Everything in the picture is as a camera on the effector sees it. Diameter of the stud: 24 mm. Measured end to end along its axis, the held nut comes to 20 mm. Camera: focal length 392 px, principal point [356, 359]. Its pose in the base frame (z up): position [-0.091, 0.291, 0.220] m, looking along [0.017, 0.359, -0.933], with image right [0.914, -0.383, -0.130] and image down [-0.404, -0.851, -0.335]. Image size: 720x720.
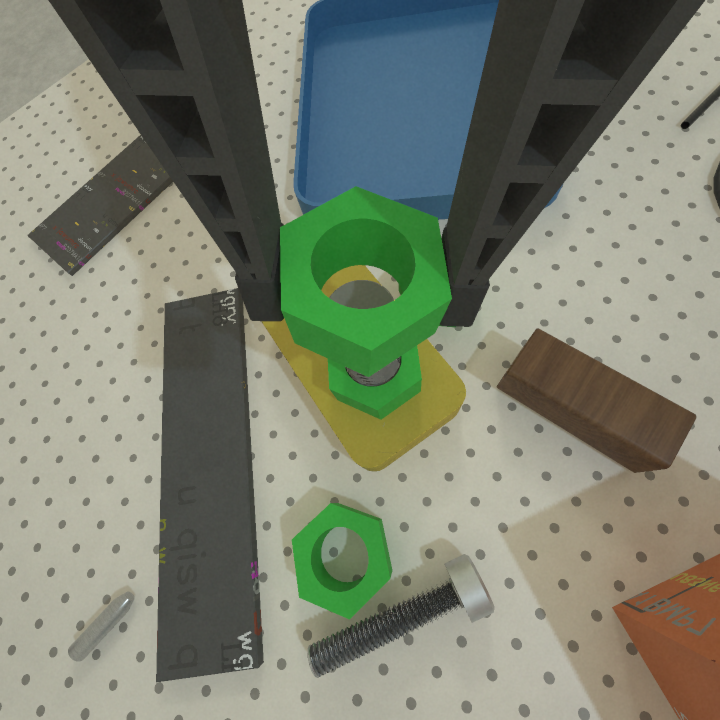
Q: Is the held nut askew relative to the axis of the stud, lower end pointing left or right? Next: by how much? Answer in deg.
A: 7.3° left
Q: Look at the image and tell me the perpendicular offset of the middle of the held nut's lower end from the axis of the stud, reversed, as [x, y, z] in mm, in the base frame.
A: [-0.7, 4.1, 0.0]
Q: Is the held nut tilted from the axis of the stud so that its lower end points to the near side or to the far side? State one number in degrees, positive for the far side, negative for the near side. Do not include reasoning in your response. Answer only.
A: +2.3
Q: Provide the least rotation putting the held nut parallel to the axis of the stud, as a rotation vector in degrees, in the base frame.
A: [-3, -7, 0]
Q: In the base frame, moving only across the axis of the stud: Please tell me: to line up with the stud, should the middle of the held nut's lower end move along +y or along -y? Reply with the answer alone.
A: +y
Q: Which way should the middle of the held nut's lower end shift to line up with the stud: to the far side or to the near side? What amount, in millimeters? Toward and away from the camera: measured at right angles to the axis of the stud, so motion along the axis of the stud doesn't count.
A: 4.0 mm to the far side
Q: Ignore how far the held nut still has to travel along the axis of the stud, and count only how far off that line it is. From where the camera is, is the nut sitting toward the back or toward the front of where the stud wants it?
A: front
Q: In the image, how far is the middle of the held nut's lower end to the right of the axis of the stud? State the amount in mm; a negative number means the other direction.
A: +1.3
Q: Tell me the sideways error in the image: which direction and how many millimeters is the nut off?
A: Right, 1.3 mm
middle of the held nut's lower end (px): [361, 302]
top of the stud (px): [359, 310]
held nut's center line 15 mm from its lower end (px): [362, 274]
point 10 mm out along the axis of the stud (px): [355, 295]
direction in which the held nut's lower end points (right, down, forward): [0.00, 0.33, 0.94]
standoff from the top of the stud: 11.9 mm
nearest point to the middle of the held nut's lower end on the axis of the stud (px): [354, 291]
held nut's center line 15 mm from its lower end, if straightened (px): [354, 273]
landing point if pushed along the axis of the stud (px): [366, 320]
